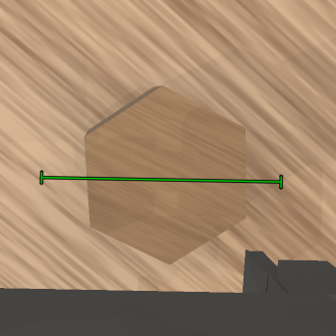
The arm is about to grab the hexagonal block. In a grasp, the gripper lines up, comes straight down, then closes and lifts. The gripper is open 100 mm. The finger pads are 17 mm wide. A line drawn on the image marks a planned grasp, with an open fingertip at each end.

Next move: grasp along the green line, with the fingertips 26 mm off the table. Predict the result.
It's held firmly, and lifts cleanly.
